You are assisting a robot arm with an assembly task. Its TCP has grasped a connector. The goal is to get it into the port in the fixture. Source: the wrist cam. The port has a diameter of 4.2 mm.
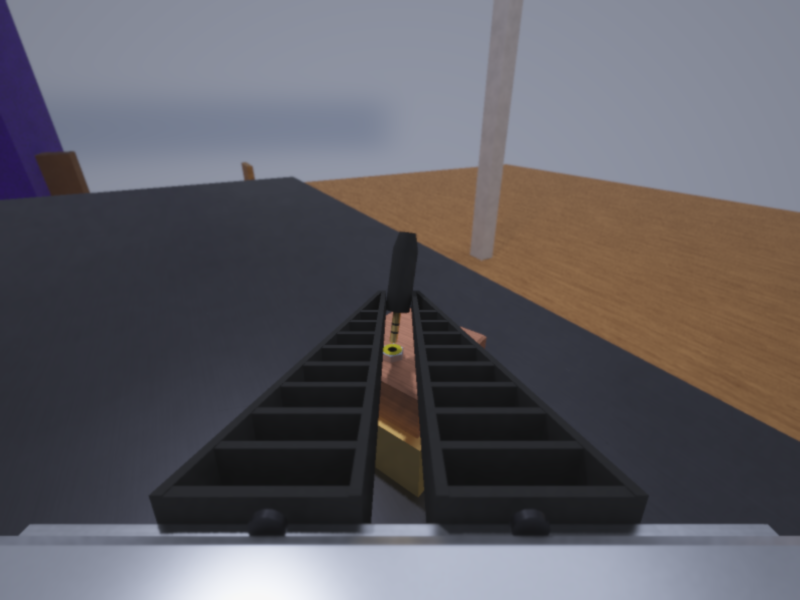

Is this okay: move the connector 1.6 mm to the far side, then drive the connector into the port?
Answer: Not yet. Tilt the connector's top 8 degrees left and 18 degrees to the near side, pivoting on its lower end. Then make that move, and guide it straight in.

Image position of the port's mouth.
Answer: [392, 349]

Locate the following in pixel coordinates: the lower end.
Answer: [393, 342]

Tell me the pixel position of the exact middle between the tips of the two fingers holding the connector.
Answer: [398, 300]

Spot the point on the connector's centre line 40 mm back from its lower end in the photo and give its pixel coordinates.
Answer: [405, 248]

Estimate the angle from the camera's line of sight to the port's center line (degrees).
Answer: 55 degrees

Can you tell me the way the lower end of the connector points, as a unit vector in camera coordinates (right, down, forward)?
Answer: [-0.13, 0.98, 0.16]

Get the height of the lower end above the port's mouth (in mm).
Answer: 4.7 mm

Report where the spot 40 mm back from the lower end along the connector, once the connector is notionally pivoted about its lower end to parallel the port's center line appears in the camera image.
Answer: [392, 253]

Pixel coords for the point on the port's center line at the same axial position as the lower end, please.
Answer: [392, 340]

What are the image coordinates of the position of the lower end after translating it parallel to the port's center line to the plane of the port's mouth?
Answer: [393, 351]
